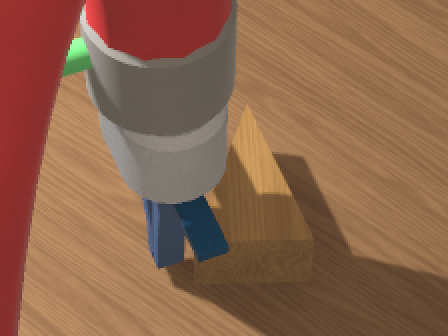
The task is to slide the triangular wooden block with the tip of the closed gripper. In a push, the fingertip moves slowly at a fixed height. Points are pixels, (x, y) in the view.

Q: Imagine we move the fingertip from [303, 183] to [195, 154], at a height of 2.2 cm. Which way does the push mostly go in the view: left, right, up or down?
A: left

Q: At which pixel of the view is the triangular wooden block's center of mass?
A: [250, 215]

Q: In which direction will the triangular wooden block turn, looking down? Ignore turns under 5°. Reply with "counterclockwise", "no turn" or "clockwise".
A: counterclockwise
